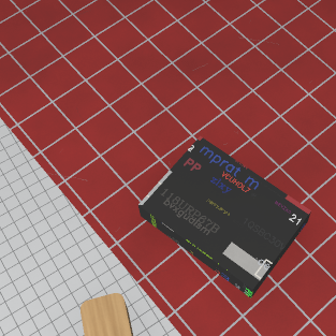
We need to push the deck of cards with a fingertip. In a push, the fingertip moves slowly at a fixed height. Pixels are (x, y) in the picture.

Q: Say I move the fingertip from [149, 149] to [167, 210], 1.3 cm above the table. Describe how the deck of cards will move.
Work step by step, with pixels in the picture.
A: In the picture, it goes mostly down.
The center of mass is at [224, 213].
The push's line passes left of the center of mass.
Pushing down, left of the center of mass, turns it counterclockwise.
Answer: It slides, and turns counterclockwise by about 15° (seen from above).
